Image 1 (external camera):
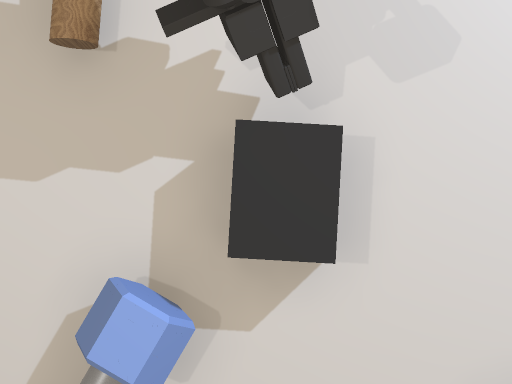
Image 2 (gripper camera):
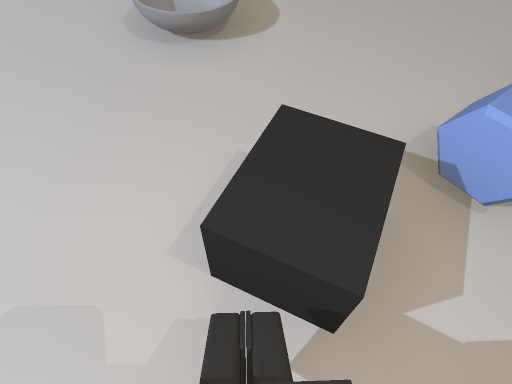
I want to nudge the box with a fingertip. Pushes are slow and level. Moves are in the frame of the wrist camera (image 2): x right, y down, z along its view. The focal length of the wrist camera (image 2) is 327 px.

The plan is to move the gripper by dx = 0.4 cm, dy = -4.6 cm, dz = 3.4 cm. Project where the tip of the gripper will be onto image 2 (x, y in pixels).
(258, 197)

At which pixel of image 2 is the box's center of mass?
(305, 211)

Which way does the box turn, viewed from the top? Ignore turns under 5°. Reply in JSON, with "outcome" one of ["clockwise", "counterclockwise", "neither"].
{"outcome": "clockwise"}

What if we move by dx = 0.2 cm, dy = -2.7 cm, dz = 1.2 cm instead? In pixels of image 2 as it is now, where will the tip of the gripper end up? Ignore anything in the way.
(251, 253)

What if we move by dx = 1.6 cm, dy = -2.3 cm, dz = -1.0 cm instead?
(300, 278)

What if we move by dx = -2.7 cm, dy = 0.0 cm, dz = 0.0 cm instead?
(159, 344)

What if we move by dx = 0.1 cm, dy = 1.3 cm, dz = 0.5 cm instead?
(248, 376)

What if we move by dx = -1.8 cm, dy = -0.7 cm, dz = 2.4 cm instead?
(202, 296)
